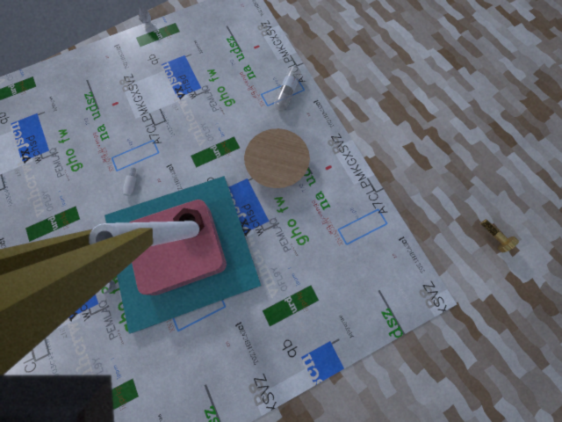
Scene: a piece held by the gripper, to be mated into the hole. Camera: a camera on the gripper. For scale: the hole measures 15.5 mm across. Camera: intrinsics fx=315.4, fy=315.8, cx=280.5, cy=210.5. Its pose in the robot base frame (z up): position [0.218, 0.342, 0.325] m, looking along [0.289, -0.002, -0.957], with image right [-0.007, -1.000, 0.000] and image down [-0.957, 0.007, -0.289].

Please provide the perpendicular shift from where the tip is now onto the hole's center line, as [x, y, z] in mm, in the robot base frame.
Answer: [10.3, 7.2, 0.0]
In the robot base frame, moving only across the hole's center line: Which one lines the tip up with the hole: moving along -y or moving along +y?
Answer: +y
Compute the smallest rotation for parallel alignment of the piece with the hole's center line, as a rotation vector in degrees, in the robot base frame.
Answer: [0, 15, 0]
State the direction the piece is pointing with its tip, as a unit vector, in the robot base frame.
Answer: [0.27, 0.00, -0.96]
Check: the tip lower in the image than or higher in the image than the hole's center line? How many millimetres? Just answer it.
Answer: 10.3 mm lower
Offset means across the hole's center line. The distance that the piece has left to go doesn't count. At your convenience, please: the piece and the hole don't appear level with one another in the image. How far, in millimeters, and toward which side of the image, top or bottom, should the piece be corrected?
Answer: Toward the top, 10.3 mm
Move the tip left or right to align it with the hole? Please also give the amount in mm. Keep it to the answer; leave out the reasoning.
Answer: 7.3 mm left
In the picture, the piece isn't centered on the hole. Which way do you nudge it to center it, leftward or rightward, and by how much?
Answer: Leftward, 7.3 mm
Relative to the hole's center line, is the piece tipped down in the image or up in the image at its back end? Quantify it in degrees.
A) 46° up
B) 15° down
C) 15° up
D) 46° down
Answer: B
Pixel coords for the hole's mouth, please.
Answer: (187, 221)
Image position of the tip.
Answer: (191, 229)
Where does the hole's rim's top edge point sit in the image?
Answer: (187, 213)
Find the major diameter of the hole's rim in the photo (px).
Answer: 17
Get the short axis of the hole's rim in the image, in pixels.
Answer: 16
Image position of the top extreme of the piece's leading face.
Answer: (191, 221)
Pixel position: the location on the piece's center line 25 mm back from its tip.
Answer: (182, 230)
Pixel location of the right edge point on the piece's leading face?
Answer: (199, 229)
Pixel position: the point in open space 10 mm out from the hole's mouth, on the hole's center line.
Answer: (183, 218)
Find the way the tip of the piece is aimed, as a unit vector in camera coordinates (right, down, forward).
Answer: [-0.01, 0.03, 1.00]
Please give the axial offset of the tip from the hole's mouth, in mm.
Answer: 10.1
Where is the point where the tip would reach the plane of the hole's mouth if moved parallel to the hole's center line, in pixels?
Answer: (194, 231)
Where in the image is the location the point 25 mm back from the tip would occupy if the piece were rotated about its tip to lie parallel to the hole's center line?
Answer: (182, 222)
